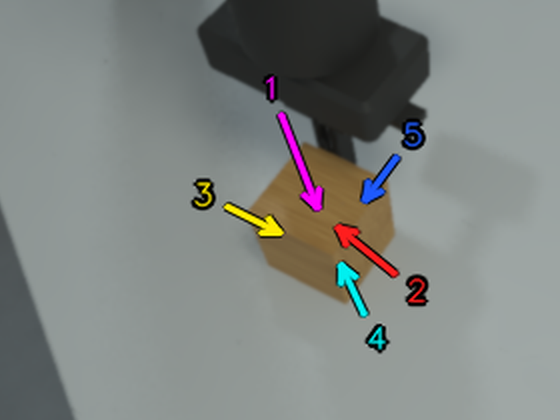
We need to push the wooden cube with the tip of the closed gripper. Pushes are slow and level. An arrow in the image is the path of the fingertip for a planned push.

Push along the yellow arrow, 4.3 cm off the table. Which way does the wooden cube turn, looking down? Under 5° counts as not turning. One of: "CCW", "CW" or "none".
CCW
